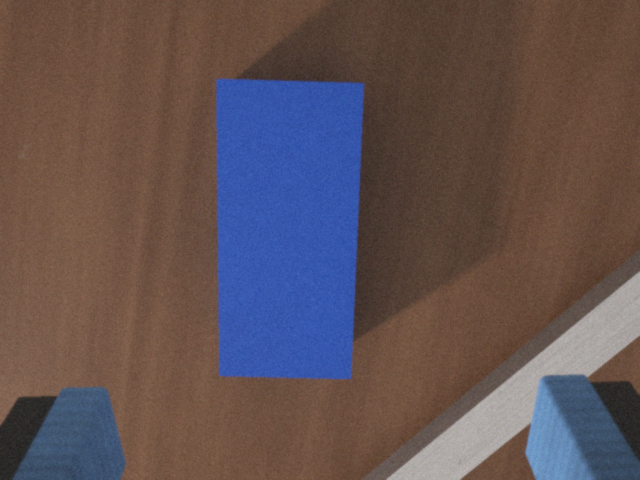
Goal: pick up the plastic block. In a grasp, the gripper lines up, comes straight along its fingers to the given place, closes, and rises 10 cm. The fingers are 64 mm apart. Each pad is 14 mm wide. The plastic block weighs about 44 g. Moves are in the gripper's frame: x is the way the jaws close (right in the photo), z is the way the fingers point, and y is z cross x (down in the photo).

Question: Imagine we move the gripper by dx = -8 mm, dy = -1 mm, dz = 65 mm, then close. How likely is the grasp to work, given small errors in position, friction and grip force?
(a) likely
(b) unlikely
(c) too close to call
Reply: a

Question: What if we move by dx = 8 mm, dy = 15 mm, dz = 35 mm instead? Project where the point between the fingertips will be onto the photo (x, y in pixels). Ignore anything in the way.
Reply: (359, 354)

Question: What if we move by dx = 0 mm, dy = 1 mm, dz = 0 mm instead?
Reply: (324, 427)

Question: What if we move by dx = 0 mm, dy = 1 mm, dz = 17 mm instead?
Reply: (323, 357)

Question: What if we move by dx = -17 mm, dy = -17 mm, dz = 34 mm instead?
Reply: (232, 227)

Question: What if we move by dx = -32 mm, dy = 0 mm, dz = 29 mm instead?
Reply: (160, 317)
